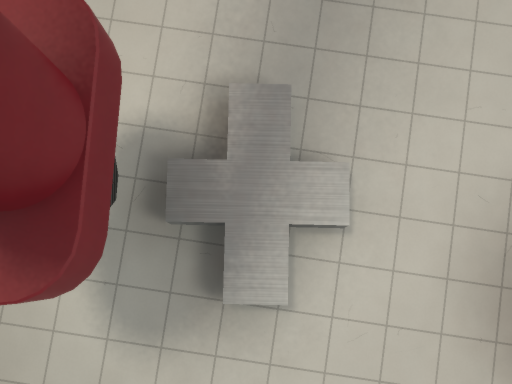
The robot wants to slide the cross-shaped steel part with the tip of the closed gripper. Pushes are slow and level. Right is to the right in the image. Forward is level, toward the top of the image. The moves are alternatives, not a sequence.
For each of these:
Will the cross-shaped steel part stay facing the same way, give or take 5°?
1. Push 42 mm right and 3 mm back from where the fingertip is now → Yes.
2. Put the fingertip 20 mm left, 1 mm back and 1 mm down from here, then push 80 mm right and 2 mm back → Yes.
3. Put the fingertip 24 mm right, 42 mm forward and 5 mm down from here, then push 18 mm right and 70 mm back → No.
